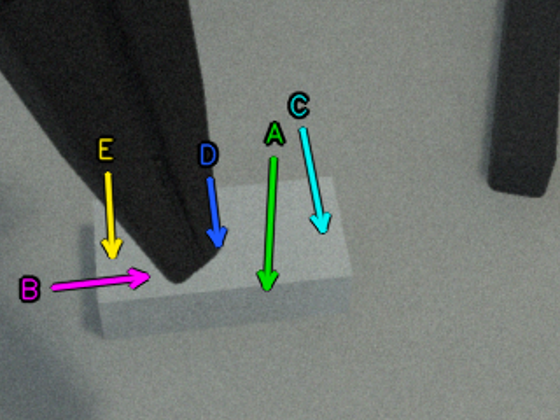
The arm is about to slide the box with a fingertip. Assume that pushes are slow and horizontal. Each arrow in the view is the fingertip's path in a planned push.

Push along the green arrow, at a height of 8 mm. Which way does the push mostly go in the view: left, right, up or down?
down

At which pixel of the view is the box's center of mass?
(220, 256)

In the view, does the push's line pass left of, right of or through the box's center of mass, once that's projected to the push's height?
Right of it

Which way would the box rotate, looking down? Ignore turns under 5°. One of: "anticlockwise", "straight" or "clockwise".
clockwise
